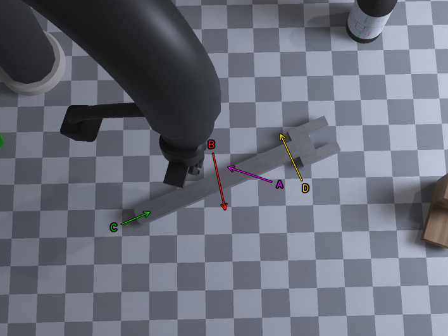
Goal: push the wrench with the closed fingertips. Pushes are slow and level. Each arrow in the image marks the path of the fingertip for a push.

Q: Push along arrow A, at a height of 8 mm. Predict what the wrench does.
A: It slides along with almost no turn.

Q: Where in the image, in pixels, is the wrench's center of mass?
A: [244, 171]

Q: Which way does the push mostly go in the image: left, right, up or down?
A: left

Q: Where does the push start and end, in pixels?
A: From [271, 181] to [228, 167]
